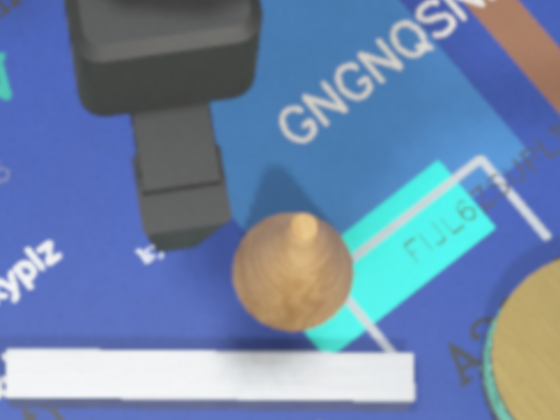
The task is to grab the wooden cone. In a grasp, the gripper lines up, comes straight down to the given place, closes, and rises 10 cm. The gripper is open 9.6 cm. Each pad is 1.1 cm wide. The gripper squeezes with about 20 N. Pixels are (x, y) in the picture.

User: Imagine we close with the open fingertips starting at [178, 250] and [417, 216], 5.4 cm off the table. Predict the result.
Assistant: It's held firmly, and lifts cleanly.
